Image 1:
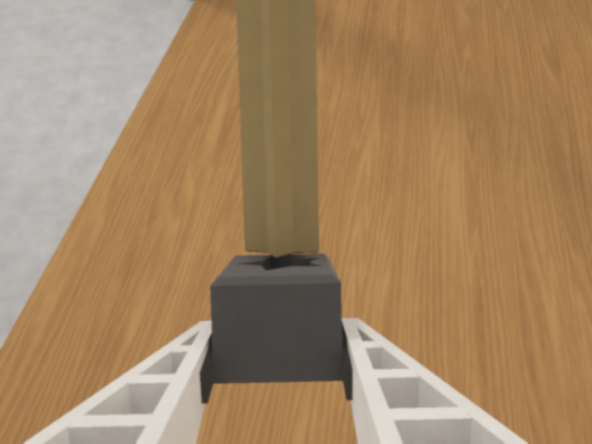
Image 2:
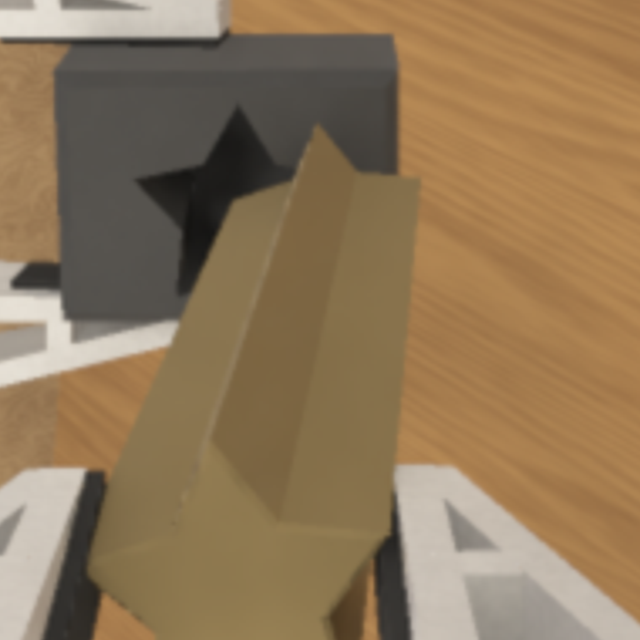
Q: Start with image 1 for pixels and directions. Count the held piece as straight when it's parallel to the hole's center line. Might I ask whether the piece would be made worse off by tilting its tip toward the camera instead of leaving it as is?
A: No

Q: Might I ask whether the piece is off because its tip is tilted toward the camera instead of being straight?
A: No

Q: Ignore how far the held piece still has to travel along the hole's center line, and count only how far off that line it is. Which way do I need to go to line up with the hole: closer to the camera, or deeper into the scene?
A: Closer to the camera.
